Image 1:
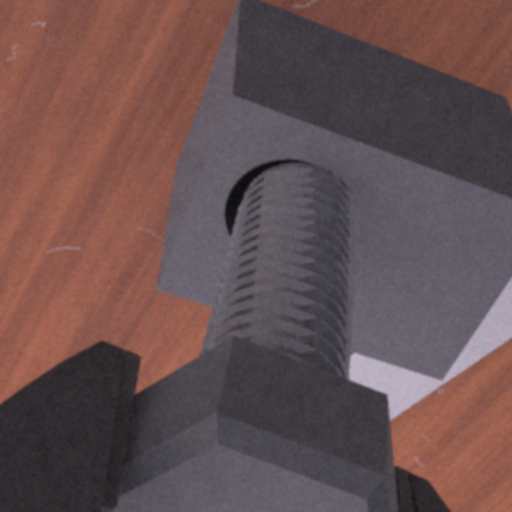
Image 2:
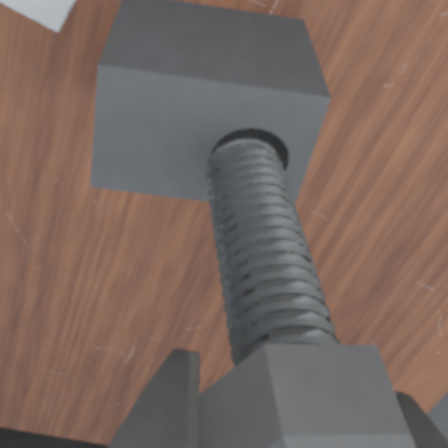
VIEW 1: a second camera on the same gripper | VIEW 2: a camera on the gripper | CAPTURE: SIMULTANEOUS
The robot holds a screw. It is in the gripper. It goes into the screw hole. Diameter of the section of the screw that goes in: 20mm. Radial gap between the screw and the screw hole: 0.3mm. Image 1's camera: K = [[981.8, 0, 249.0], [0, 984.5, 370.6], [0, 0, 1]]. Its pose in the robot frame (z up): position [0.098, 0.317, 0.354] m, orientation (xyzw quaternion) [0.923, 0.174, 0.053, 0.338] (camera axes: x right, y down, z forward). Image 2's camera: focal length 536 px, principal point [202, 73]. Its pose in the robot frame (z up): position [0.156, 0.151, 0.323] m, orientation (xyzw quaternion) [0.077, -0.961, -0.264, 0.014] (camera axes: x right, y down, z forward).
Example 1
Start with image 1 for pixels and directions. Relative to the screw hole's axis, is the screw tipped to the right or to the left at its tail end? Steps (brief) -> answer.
Leading end at [299, 215]
50 mm back along its center line: [267, 412]
If it were straight, that would be at [306, 424]
The difference has a component of 39.4 px to the left
At about 8.04 px/mm, that's 39.4 / 8.04 = 4.9 mm
Its tail end leans asin(4.9 / 50) = 6° that way, so its leading end points to the right
Final answer: left

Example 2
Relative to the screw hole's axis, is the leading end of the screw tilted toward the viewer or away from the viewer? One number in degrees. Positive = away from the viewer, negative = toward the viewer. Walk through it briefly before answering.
Leading end at [299, 215]
50 mm back along its center line: [267, 412]
If it were straight, that would be at [306, 424]
The difference has a component of 11.5 px toward the viewer
At about 5.92 px/mm, that's 11.5 / 5.92 = 1.9 mm
Its tail end leans asin(1.9 / 50) = 2° that way, so its leading end points away from the viewer
Final answer: +2

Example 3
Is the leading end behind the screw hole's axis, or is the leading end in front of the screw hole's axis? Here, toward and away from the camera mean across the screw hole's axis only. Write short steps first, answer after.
Image 1: leading end at [299, 215], screw hole at [286, 215]
Image 2: leading end at [242, 166], screw hole at [249, 160]
Let g be the gap along the axis, d the offset away from image 1's camera, and s the offset to the right in image 1
s ≈ 2.1 mm
In image 1 it looks 0.0 mm out along the axis: 0.52 g + 0.86 d - 0.01 s = 0.0
In image 2 it looks 1.4 mm out along the axis: 0.64 g - 0.76 d + 0.11 s = 1.4
Solving: g = 1.1 mm, d = -0.6 mm
Final answer: in front

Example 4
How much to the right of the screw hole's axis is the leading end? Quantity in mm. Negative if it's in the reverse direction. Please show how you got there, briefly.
Leading end at [299, 215], screw hole at [286, 215]
Gap along the axis ≈ 1.1 mm
Pushed straight in, it lands at [299, 211]
Its miss has a component of 12.7 px to the right
Scale that way ≈ 6.07 px/mm
Offset = 12.7 / 6.07 = 2.1 mm
Final answer: +2.1
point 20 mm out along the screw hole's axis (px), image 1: [287, 285]
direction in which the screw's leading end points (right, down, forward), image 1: [0.12, -0.61, 0.78]
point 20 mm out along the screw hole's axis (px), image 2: [254, 216]
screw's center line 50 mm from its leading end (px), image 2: [285, 350]
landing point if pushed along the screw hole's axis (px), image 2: [242, 163]

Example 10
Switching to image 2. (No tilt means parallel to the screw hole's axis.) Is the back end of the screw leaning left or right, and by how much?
Right, 6°
